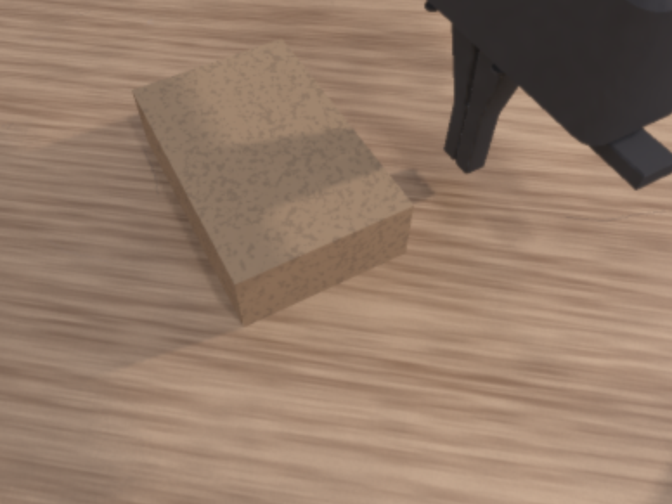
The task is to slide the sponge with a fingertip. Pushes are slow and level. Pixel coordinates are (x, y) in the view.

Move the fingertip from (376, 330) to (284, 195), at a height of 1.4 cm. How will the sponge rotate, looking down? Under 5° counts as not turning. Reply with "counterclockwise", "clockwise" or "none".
none
